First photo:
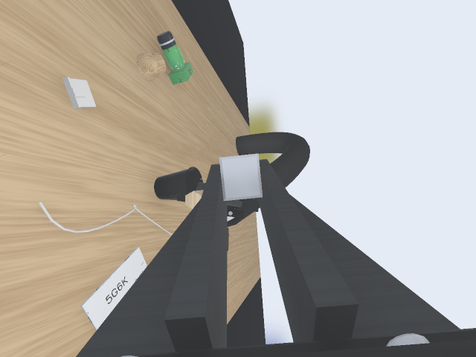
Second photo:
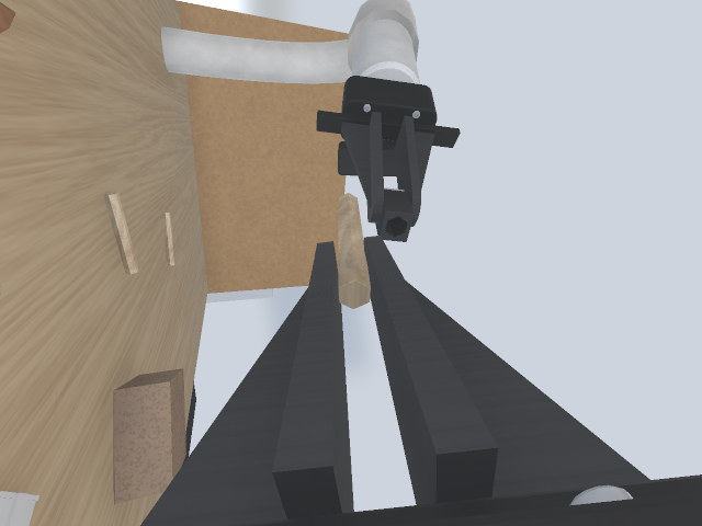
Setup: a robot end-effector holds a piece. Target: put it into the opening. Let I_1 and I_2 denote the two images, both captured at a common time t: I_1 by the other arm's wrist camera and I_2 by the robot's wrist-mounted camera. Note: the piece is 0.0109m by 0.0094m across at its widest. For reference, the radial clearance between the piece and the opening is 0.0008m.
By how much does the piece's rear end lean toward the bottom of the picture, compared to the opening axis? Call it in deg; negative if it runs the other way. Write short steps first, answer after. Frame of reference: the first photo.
Tip at [193, 200]
20 mm back along its center line: [199, 198]
If it were straight, that would be at [199, 196]
The difference has a component of 2.3 px toward the bottom of the picture
At about 1.5 px/mm, that's 2.3 / 1.5 = 1.5 mm
Its rear end leans asin(1.5 / 20) = 4° that way, so its tip points toward the top of the picture
So: 4
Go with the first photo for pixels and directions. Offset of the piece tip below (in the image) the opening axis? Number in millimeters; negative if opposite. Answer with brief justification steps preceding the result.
Tip at [193, 200], opening at [239, 175]
Gap along the axis ≈ 0.5 mm
Pushed straight in, it lands at [193, 200]
Its miss has a component of 25.1 px toward the bottom of the picture
Scale that way ≈ 1.77 px/mm
Offset = 25.1 / 1.77 = 14.2 mm
So: 14.2
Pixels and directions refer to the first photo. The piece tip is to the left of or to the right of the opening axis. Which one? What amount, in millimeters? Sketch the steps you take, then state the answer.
Tip at [193, 200], opening at [239, 175]
Gap along the axis ≈ 0.5 mm
Pushed straight in, it lands at [193, 200]
Its miss has a component of 46.8 px to the left
Scale that way ≈ 1.77 px/mm
Offset = 46.8 / 1.77 = 26.4 mm
So: Left, 26.4 mm
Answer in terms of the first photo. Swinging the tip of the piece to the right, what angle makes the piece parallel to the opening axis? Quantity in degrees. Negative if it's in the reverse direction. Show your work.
Tip at [193, 200]
20 mm back along its center line: [199, 198]
If it were straight, that would be at [199, 196]
The difference has a component of 0.1 px to the left
At about 1.5 px/mm, that's 0.1 / 1.5 = 0.1 mm
Its rear end leans asin(0.1 / 20) = 0° that way
So: 0
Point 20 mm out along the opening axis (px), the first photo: [239, 174]
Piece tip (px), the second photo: [347, 202]
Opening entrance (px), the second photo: [396, 227]
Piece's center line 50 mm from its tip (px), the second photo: [351, 250]
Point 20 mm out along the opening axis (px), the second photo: [402, 247]
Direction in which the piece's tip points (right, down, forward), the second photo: [-0.01, -0.52, 0.86]
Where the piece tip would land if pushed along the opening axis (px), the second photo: [347, 202]
